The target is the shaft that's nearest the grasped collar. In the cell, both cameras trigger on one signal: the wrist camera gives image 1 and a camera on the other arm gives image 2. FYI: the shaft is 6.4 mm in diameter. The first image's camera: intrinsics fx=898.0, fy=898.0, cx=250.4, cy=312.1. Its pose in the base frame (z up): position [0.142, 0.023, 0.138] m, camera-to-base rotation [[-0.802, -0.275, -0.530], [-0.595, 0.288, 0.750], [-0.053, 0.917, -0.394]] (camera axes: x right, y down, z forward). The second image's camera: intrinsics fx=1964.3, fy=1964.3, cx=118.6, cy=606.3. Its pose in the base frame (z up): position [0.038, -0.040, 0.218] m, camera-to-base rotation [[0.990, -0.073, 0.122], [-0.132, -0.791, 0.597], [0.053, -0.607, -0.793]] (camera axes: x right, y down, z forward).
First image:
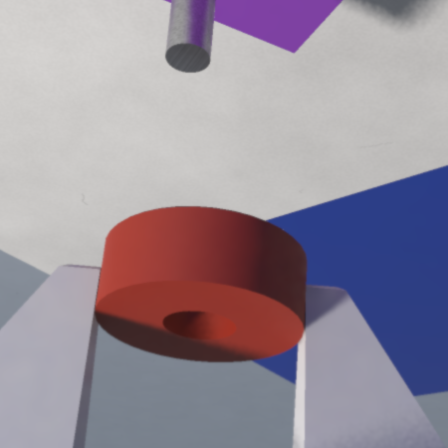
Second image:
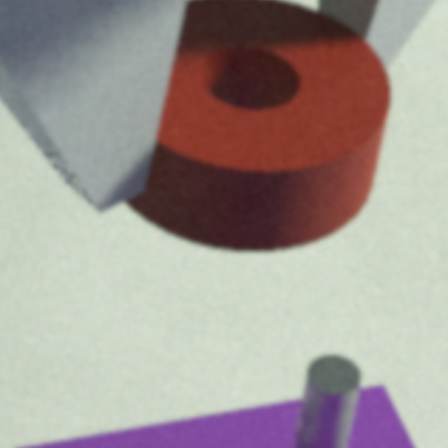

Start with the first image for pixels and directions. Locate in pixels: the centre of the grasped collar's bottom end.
(206, 256)
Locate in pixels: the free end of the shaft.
(187, 58)
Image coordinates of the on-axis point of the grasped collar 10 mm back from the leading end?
(200, 319)
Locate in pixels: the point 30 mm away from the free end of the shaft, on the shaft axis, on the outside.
(168, 247)
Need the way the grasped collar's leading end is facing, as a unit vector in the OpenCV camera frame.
[0.07, -0.92, 0.40]
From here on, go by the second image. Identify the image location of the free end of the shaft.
(334, 374)
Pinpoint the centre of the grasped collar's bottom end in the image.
(238, 162)
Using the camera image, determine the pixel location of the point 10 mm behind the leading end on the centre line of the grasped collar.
(249, 86)
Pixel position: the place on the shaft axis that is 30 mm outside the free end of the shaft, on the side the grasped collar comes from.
(374, 170)
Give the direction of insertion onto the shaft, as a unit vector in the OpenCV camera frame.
[-0.05, 0.61, 0.79]
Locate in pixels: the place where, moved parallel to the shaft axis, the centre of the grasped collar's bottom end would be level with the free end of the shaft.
(218, 318)
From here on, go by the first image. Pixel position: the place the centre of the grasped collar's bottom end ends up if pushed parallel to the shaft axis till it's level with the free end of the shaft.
(217, 122)
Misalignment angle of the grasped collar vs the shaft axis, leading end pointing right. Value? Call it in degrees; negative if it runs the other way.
1
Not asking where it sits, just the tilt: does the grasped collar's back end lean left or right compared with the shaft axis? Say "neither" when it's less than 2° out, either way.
neither
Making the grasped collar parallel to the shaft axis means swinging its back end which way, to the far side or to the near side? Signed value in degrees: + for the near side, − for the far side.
0
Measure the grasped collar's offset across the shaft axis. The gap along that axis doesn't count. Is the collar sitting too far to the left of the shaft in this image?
No
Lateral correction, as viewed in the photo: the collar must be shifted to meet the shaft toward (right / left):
Left
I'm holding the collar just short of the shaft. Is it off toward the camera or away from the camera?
It's off away from the camera.
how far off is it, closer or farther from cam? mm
farther, 15 mm
